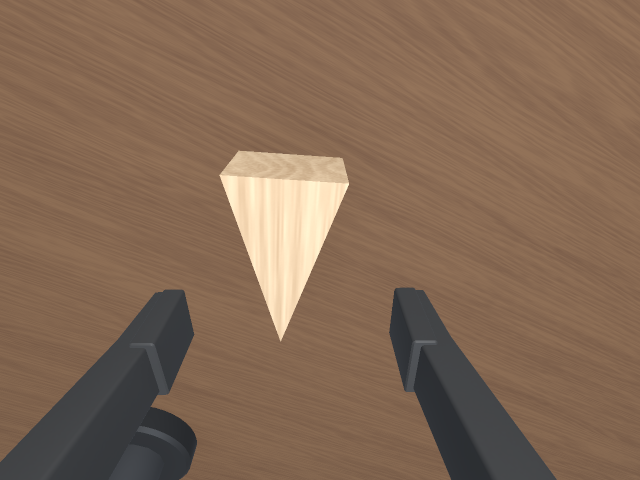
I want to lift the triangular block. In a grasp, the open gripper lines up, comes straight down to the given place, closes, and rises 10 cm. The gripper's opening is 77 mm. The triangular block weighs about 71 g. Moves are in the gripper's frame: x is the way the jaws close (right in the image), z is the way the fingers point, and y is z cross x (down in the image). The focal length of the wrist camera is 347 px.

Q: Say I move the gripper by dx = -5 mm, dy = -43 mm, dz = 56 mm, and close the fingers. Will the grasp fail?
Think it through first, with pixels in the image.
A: Open fingertips: (200, 160) and (366, 159)
Their height above the table: 30 mm
Way in: clear.
The fingers overlap it by 13 mm from their tips.
Width at the pads: 56 mm
Once gripped, the pads press on it head-on.
Weight: about 71 g
Center of mass: (286, 223), 31 mm horizontally from the middle of where it's gripped
The pads can hold that.
Answer: No.

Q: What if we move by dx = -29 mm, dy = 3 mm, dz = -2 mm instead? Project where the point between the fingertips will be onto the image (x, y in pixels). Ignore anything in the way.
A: (214, 323)

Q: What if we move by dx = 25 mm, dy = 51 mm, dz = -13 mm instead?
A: (354, 427)

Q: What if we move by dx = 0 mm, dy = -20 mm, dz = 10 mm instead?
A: (290, 252)

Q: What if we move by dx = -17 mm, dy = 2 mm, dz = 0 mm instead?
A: (248, 317)

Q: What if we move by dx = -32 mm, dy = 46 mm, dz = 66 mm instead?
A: (248, 300)

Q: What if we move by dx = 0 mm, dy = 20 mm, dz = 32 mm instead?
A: (296, 300)

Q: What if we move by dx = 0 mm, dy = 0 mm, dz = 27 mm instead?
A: (294, 272)

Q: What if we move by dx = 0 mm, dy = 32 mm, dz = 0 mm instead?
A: (294, 371)
